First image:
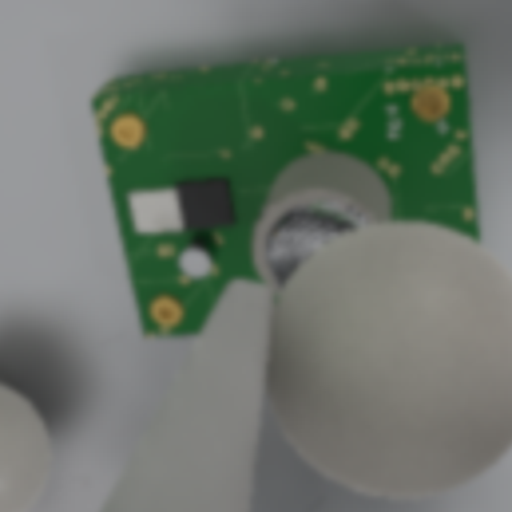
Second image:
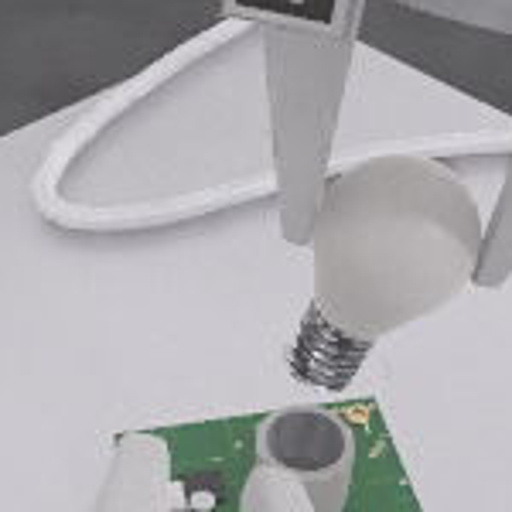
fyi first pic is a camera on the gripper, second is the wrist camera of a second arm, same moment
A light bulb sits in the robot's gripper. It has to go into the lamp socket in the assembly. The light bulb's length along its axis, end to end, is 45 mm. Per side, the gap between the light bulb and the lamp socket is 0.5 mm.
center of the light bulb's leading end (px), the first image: (319, 250)
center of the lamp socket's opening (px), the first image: (318, 252)
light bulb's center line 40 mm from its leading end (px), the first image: (436, 404)
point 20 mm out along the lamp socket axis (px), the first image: (299, 323)
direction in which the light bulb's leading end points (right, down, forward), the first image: [-0.34, -0.36, 0.87]
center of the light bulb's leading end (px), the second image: (314, 368)
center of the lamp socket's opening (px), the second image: (305, 440)
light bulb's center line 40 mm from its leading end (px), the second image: (423, 193)
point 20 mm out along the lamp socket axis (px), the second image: (313, 366)
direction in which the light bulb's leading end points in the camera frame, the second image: [-0.38, 0.71, 0.60]
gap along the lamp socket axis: 12.5 mm
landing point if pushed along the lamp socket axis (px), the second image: (309, 414)
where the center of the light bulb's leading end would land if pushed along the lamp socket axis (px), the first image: (330, 210)

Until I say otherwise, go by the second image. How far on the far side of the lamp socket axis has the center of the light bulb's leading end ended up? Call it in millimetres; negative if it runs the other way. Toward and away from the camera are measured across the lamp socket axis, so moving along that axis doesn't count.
6.7

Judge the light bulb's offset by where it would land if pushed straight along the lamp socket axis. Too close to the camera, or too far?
Too far.

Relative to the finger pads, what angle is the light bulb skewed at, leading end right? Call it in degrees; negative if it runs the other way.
-15

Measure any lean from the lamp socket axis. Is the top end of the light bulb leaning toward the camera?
No

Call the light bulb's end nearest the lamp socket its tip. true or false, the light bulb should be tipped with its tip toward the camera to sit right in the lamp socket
false

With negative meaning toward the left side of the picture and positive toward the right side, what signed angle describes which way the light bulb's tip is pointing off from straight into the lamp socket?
-21°

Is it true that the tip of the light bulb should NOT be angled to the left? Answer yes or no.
yes
